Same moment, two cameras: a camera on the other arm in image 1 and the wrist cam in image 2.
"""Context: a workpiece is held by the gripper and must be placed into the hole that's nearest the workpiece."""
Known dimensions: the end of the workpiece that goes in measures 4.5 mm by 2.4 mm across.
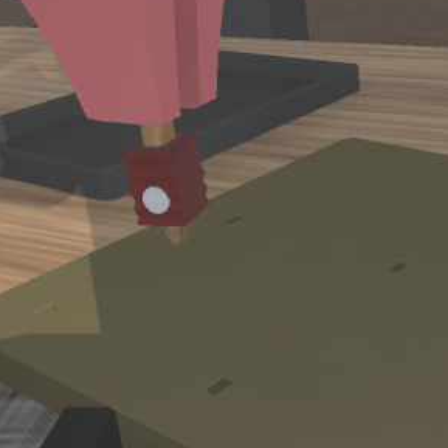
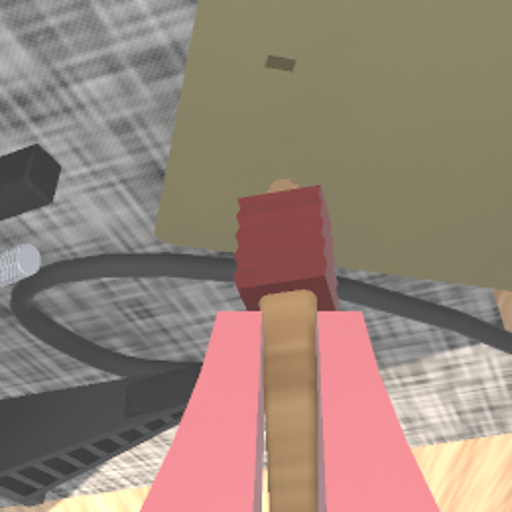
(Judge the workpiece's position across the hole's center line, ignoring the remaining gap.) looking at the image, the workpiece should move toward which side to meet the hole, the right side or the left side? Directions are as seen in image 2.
the left side

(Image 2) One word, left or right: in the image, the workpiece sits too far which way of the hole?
right

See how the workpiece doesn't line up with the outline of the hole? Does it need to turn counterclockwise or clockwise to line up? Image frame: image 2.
clockwise

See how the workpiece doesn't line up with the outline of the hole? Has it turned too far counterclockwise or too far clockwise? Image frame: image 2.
counterclockwise

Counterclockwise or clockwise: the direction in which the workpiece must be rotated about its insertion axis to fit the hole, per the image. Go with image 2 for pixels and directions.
clockwise

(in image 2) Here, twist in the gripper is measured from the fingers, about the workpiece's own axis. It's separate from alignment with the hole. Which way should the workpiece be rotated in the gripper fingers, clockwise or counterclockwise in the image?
Clockwise

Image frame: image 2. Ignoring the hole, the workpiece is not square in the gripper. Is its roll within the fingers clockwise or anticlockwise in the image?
Anticlockwise

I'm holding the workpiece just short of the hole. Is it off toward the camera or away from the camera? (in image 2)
It's off toward the camera.
